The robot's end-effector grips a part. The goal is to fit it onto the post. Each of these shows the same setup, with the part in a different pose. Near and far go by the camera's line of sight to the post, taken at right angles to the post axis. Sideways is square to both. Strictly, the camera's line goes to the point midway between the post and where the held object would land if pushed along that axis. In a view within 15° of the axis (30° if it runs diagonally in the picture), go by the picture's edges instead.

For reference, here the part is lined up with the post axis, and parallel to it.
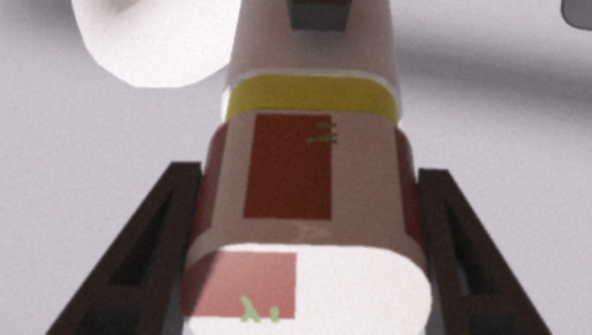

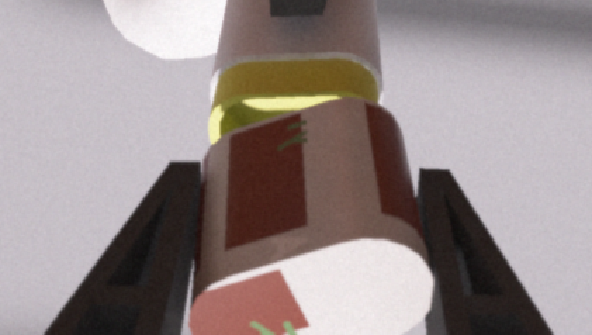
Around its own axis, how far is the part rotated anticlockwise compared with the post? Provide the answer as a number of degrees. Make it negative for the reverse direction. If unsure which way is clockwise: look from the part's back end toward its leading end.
+17

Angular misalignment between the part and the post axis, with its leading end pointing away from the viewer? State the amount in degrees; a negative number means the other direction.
0
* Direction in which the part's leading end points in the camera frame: [-0.07, -0.50, 0.86]

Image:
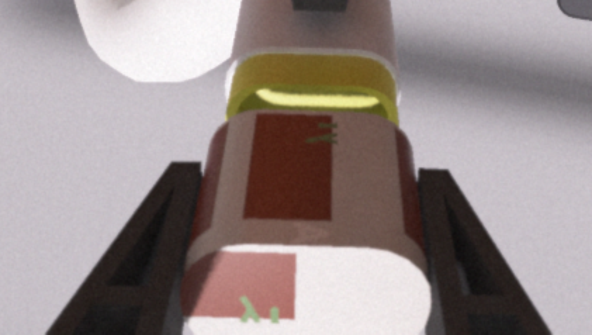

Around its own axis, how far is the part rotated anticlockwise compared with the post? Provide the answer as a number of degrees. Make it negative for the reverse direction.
0

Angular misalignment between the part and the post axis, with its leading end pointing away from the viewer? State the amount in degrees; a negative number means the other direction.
0
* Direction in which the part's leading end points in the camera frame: [0.00, -0.46, 0.89]

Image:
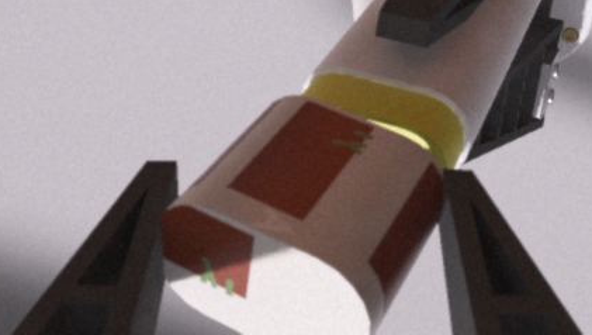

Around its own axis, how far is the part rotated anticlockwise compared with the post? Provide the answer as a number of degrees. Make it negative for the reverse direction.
-6
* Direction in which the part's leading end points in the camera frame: [0.42, -0.39, 0.81]

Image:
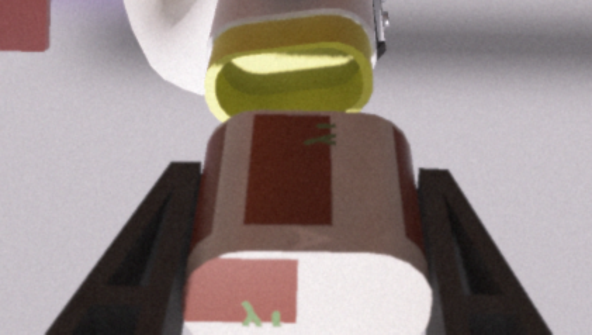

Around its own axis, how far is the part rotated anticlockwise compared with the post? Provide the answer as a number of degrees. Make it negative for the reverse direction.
-10

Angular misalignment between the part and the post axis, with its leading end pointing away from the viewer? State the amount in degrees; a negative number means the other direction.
-2
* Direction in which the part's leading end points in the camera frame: [-0.02, -0.49, 0.87]

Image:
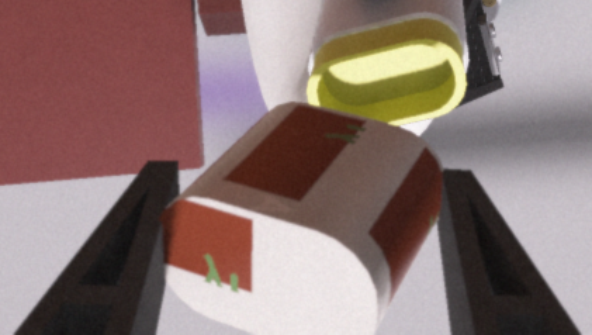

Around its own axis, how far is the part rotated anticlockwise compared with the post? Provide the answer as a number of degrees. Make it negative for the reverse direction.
-20
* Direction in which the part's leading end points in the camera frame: [0.39, -0.32, 0.86]

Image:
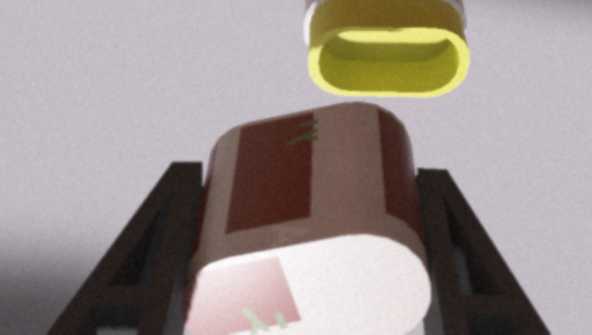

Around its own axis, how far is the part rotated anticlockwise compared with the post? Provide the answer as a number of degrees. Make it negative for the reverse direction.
+16

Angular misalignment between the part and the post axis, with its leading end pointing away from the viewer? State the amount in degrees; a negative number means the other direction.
+7
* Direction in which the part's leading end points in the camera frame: [-0.01, -0.46, 0.89]

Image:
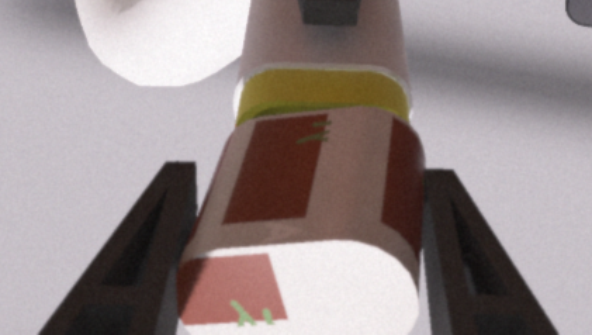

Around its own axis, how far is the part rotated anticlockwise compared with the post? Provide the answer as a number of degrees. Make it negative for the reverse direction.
+14

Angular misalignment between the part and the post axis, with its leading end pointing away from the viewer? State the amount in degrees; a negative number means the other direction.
0
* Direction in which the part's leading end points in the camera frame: [0.11, -0.45, 0.88]
